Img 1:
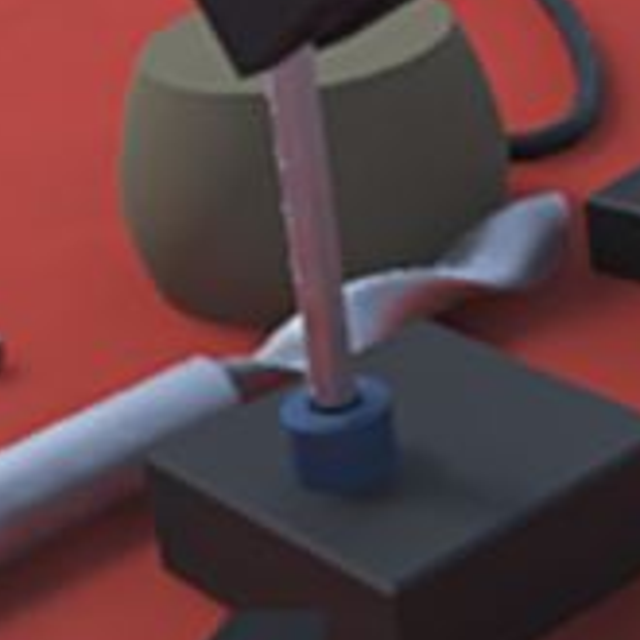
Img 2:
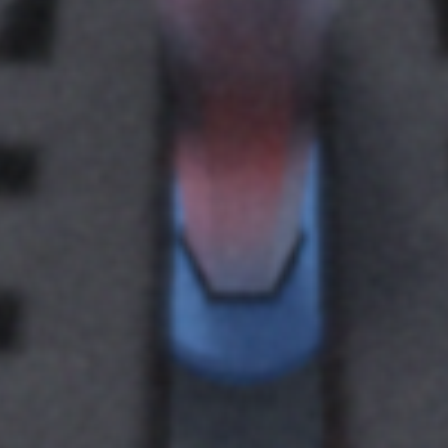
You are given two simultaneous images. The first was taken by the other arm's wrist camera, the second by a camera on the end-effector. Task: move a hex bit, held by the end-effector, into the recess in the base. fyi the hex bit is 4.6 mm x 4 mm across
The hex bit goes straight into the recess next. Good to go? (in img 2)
Yes. It's lined up and straight, so slide it straight in.
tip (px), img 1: [334, 398]
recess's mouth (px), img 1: [335, 400]
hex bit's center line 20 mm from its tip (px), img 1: [307, 194]
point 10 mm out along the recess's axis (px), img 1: [320, 299]
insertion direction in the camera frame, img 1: [0.09, 0.95, 0.29]
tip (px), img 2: [241, 238]
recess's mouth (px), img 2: [242, 239]
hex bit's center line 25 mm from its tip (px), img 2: [243, 157]
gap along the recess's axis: 0 mm
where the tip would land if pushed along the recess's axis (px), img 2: [241, 239]
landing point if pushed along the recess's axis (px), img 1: [335, 400]
